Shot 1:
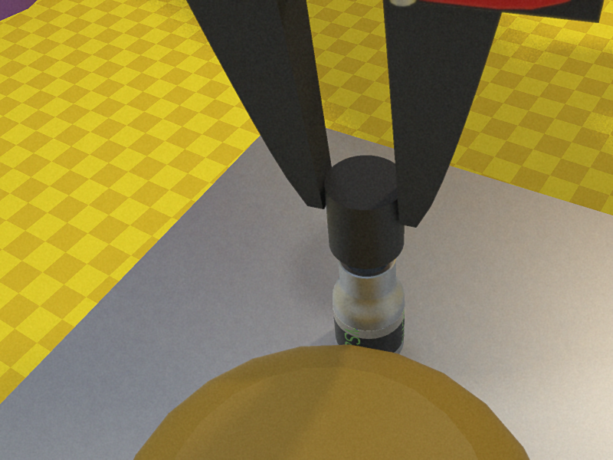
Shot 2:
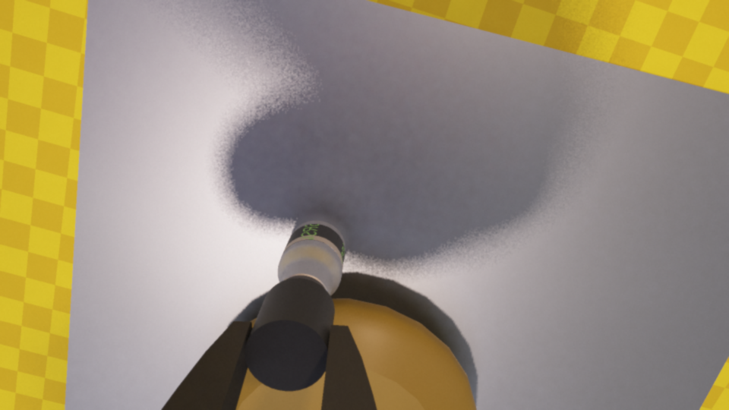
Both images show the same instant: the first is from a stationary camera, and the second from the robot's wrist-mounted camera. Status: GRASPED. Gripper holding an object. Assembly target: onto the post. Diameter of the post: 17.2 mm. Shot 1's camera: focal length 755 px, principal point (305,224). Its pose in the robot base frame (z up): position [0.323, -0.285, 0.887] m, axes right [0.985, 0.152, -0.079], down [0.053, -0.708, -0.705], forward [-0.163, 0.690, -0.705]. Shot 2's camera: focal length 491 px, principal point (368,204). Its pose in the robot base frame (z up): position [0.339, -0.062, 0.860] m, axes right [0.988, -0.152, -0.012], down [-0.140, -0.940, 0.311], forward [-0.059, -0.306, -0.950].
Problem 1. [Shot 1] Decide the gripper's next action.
It's lined up and straight, so guide it straight on.
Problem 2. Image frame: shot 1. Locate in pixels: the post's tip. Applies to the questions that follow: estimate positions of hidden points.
(367,255)
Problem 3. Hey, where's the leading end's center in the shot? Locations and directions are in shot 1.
(366,241)
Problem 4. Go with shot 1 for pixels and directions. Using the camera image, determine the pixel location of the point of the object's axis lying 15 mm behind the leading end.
(365,204)
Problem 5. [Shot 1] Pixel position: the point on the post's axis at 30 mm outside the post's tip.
(364,180)
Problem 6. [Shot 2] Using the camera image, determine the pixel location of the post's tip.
(302,298)
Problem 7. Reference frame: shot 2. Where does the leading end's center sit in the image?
(299,309)
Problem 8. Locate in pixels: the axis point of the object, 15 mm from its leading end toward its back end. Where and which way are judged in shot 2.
(291,338)
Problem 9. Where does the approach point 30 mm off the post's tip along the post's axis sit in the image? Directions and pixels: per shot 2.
(285,355)
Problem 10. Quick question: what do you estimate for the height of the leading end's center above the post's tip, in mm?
6.4
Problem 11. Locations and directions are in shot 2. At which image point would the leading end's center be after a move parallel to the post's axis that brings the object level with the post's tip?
(302,299)
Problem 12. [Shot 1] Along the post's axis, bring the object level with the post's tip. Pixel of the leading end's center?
(366,256)
